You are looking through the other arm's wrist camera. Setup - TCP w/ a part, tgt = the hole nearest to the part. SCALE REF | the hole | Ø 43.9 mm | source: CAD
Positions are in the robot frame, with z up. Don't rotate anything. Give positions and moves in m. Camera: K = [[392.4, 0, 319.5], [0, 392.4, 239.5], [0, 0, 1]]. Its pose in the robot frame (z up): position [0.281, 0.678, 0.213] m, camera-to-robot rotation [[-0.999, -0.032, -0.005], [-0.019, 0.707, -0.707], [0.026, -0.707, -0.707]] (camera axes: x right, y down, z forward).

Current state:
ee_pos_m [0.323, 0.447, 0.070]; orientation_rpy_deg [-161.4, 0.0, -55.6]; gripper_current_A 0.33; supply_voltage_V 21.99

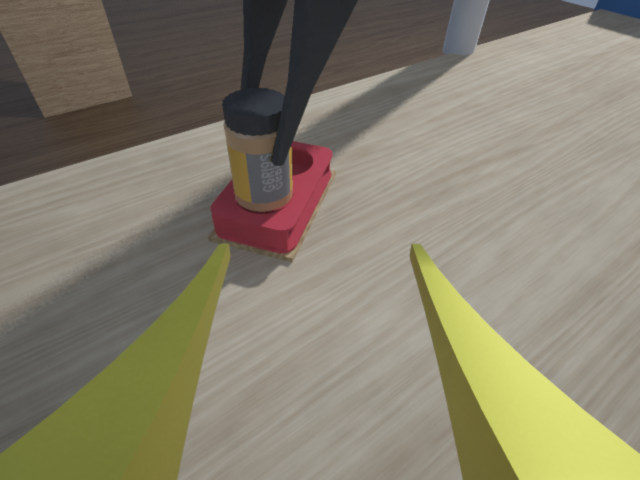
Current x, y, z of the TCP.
[0.323, 0.447, 0.070]
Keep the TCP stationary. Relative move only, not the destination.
[0.000, 0.000, 0.000]
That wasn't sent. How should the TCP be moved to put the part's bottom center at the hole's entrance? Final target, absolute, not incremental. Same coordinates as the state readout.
[0.323, 0.447, 0.070]
